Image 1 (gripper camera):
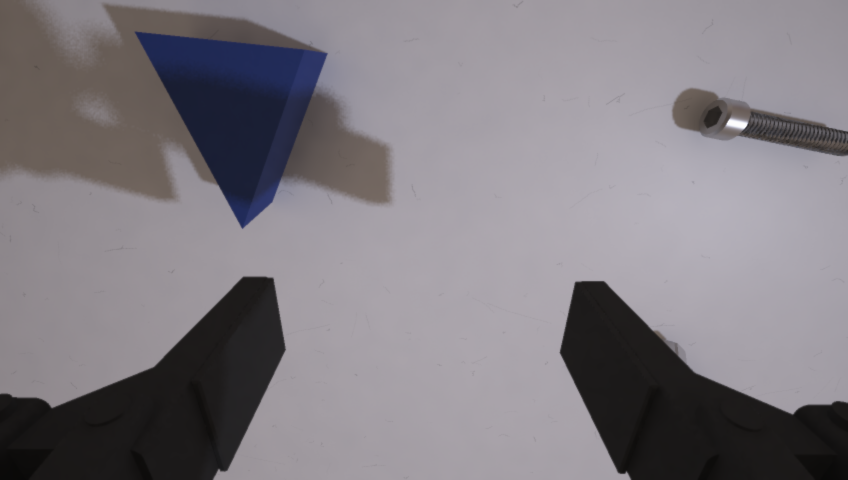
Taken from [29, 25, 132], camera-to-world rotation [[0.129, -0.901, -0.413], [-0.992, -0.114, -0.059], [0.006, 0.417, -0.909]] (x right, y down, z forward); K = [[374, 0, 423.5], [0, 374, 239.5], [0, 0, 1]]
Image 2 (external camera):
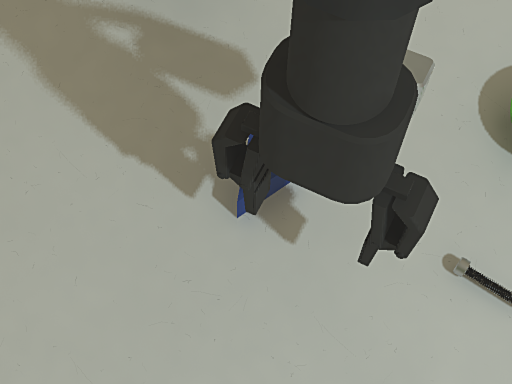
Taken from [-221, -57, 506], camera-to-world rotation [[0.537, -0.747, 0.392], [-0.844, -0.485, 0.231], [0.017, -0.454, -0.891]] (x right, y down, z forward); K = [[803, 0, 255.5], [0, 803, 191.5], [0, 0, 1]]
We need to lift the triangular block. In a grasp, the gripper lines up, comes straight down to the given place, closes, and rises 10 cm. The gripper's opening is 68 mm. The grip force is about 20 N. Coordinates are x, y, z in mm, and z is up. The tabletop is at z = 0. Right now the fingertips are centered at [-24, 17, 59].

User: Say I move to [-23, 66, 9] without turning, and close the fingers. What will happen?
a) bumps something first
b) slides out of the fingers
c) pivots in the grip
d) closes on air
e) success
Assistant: e
